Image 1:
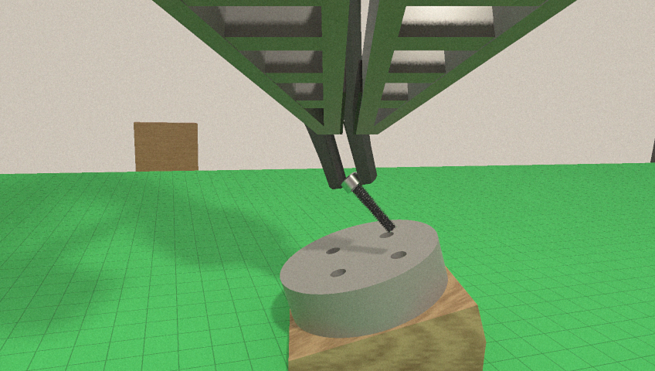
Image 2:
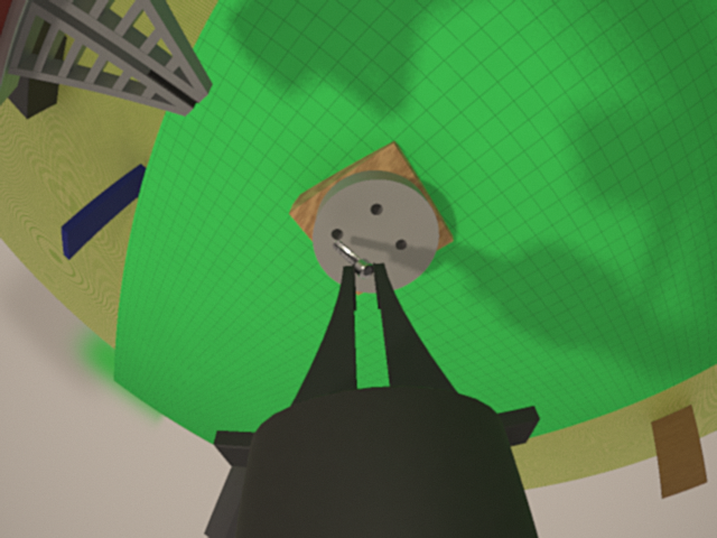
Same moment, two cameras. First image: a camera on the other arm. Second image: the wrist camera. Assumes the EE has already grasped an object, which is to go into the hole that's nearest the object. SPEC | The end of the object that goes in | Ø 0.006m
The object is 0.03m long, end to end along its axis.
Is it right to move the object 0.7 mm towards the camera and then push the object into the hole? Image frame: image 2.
No. Swing the object's tail end 32° left, pivoting on its tip. Then make that move, and slide it straight in.
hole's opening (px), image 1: [398, 255]
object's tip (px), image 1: [392, 230]
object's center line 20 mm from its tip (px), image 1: [363, 195]
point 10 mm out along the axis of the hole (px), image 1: [393, 234]
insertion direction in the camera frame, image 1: [0.27, 0.94, 0.22]
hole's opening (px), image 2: [337, 234]
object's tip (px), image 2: [336, 244]
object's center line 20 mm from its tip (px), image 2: [356, 261]
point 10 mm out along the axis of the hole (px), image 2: [336, 242]
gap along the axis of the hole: 11.6 mm
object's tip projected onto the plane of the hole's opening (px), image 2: [337, 235]
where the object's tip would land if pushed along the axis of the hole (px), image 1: [399, 254]
